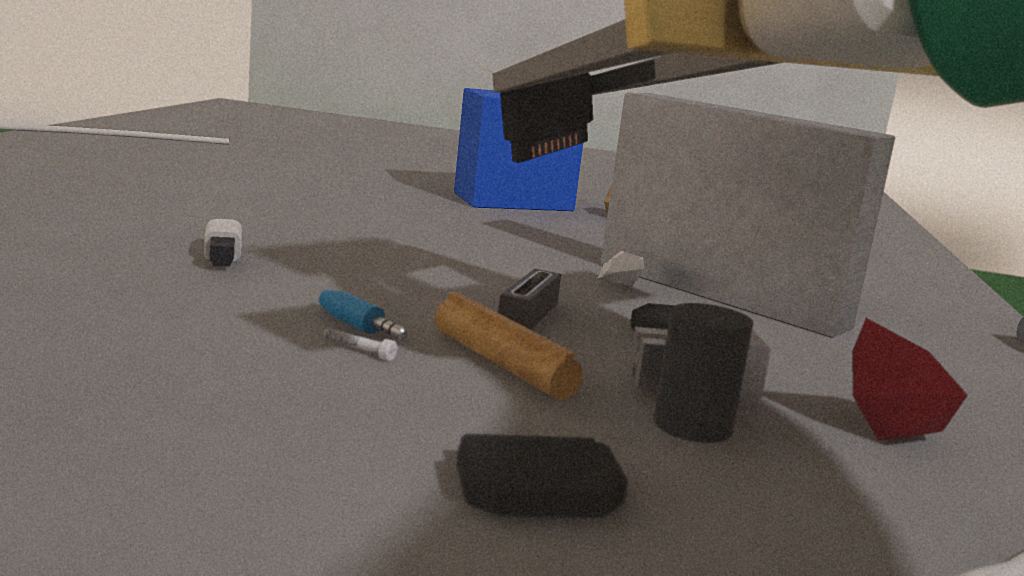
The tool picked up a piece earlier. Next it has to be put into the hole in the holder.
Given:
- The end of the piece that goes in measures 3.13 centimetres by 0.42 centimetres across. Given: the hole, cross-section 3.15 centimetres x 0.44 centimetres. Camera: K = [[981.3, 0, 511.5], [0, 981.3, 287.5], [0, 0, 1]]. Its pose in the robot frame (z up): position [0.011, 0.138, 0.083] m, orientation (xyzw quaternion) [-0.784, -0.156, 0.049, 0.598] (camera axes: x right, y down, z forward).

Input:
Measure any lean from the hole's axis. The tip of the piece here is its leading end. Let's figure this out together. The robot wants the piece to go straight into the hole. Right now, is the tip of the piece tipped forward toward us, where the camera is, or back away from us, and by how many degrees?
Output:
Back away from us, 7 degrees.
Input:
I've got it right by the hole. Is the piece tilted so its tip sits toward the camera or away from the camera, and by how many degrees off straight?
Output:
Tip away from the camera, 7°
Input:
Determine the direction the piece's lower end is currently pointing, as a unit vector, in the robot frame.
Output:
[0.14, 0.17, -0.98]
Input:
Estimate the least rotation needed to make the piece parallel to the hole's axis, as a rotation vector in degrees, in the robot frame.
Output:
[-10, 8, 0]
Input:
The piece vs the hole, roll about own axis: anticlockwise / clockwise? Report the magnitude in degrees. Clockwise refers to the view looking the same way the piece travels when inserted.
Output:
clockwise, 31 deg
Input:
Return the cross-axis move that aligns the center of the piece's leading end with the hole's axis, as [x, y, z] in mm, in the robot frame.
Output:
[0.2, -4.3, 0.0]
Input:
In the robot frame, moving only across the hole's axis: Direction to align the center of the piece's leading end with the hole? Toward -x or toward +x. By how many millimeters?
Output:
0 mm
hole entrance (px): (532, 283)
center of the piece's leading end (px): (551, 151)
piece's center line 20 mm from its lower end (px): (547, 89)
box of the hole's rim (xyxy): [513, 271, 549, 295]
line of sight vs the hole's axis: 74 deg
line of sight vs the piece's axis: 75 deg
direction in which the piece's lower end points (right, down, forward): [0.08, 0.92, 0.39]
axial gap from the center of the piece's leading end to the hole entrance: 43 mm
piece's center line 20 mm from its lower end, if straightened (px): (558, 88)
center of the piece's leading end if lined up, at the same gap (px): (548, 152)
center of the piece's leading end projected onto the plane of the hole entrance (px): (535, 279)
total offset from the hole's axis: 4 mm
